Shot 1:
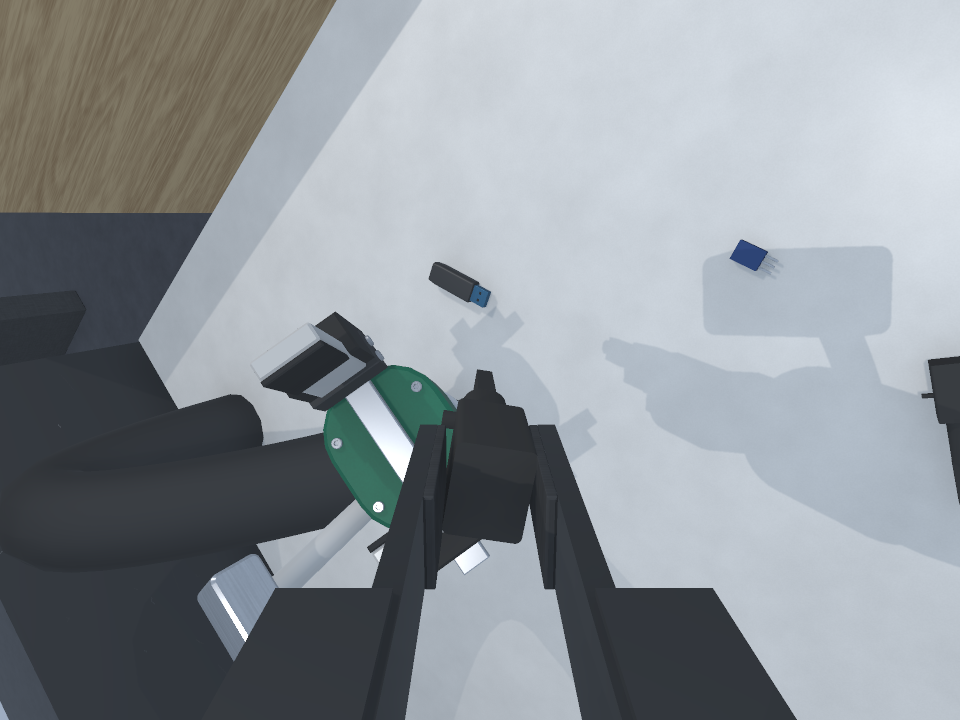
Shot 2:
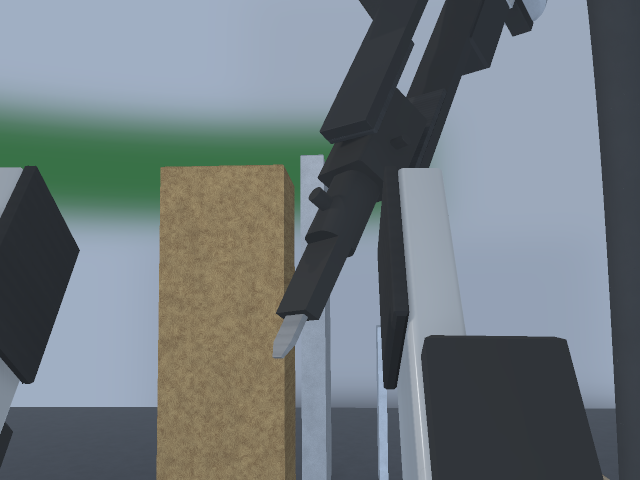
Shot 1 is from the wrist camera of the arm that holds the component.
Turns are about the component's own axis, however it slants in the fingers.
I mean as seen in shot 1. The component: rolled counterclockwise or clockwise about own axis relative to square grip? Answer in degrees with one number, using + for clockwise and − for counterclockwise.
10

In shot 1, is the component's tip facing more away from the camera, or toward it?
away

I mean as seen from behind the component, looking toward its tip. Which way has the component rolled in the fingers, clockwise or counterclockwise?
clockwise
